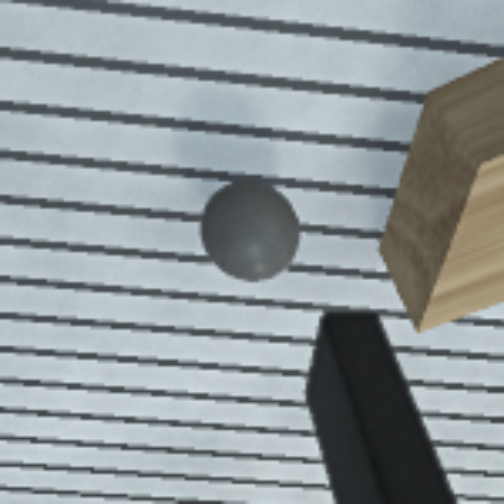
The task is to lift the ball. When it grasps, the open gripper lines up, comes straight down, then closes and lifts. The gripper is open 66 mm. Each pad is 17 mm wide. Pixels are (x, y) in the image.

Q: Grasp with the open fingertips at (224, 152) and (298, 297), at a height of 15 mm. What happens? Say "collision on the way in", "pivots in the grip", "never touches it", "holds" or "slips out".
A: holds
